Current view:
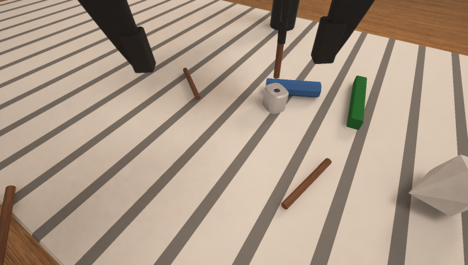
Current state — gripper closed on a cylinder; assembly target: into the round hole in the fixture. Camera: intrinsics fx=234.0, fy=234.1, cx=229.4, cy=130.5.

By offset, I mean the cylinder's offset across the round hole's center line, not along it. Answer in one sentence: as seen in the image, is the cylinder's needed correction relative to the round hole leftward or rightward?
Its needed correction is rightward.
